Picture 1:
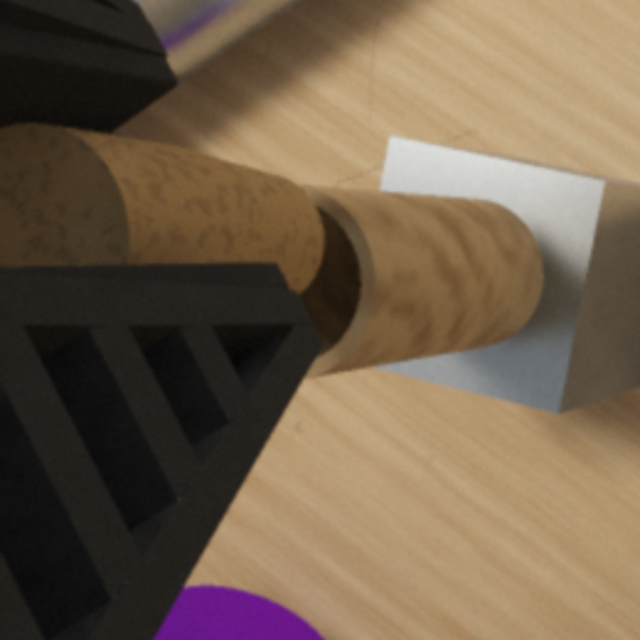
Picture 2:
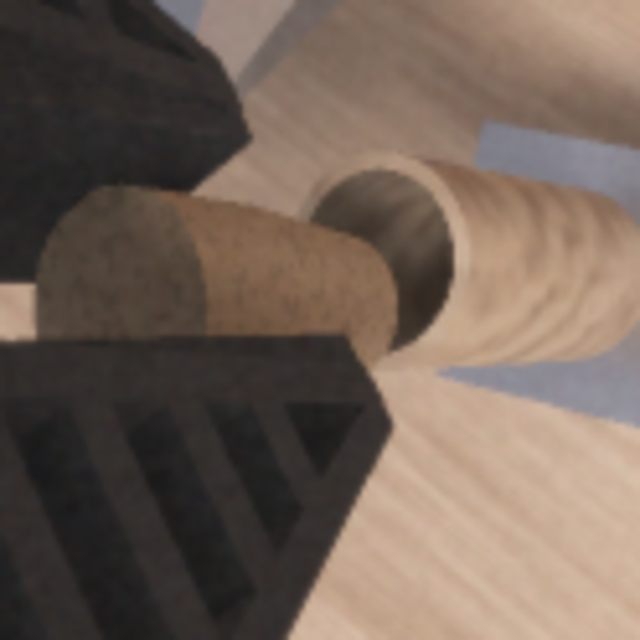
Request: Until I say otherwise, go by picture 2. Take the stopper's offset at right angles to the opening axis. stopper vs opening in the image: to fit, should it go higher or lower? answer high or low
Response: high
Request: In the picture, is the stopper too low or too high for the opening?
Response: It's too low in the picture.
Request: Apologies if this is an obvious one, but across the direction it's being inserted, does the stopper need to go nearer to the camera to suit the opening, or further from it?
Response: nearer
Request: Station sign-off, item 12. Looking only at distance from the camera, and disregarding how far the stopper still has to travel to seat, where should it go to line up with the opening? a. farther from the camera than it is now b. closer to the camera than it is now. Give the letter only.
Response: b
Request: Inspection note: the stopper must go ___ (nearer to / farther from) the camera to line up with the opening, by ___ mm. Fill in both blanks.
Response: Nearer to, 0.6 mm
